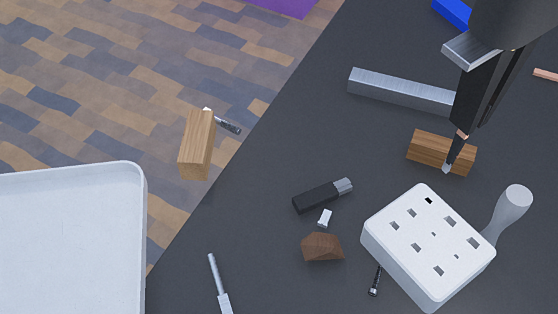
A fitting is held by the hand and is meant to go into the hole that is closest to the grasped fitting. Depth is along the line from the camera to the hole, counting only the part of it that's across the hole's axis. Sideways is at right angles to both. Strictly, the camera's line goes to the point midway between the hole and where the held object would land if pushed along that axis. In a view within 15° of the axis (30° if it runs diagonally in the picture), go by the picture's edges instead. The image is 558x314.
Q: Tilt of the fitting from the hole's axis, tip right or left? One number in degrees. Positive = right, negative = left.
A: 0
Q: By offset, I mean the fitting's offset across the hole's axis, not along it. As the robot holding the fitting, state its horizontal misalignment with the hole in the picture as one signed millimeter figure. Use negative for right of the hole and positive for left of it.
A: -1.9 mm
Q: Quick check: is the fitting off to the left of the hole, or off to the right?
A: It's off to the right.
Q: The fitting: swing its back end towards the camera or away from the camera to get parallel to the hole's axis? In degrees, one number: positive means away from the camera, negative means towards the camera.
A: -1
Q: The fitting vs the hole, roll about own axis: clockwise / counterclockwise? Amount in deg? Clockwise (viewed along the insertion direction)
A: Can't tell exactly from this view: probably between 8 deg clockwise and 32 deg counterclockwise. I'd look again from closer, or from another side.
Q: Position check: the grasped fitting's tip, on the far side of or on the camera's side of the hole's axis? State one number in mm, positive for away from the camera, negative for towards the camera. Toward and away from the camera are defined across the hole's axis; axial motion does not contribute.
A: 6.4
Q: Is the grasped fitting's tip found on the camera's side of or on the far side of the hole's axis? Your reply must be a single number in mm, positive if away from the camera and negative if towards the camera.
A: 6.4
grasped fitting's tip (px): (444, 171)
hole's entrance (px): (428, 200)
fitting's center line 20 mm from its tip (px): (452, 156)
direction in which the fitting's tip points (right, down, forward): [0.00, 0.60, 0.80]
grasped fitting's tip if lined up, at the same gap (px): (439, 176)
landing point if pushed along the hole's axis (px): (433, 195)
